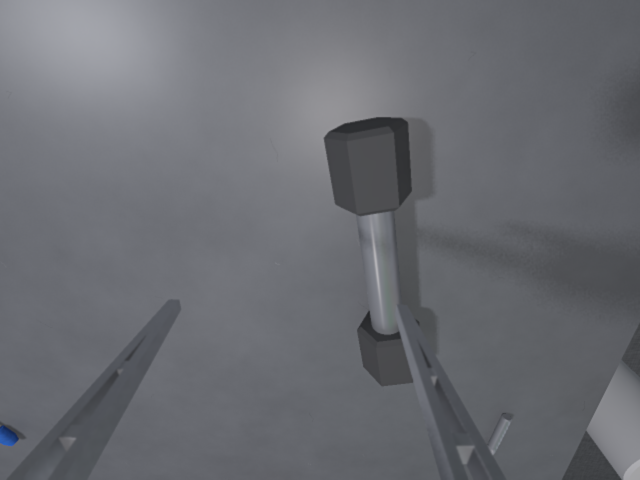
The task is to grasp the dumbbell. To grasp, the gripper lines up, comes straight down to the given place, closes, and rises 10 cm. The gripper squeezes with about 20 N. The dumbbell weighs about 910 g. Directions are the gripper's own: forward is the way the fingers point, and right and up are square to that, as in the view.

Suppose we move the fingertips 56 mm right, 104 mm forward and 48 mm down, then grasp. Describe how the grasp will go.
It's held firmly, and lifts cleanly.

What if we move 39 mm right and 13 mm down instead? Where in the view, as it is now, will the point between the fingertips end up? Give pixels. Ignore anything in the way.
(393, 337)

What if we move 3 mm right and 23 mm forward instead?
(300, 272)

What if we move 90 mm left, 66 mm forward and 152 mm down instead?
(180, 406)

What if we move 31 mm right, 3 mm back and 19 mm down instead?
(369, 352)
